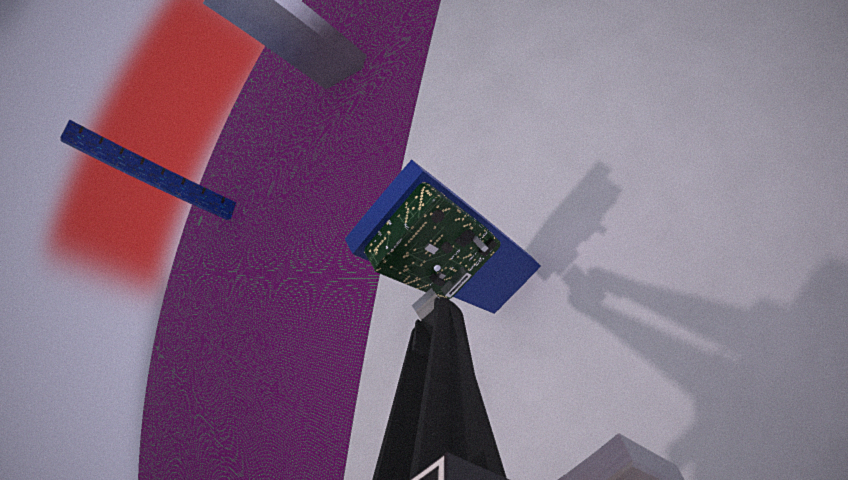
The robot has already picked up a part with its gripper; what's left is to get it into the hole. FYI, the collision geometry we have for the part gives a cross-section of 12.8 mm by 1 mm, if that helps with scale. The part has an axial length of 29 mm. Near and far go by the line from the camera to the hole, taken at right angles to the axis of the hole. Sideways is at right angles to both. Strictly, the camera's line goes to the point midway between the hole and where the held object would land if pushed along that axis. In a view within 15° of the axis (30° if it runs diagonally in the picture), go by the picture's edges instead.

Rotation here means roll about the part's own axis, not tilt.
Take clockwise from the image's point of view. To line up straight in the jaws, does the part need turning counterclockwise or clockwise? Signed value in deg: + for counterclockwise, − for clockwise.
+14

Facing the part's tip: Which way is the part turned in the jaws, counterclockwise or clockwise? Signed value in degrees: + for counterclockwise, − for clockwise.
+14

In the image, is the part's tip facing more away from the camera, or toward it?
Away

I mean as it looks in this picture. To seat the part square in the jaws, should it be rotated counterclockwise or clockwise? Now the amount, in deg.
Counterclockwise, 14 degrees

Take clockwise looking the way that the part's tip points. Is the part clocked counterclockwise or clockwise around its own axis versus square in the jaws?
Clockwise
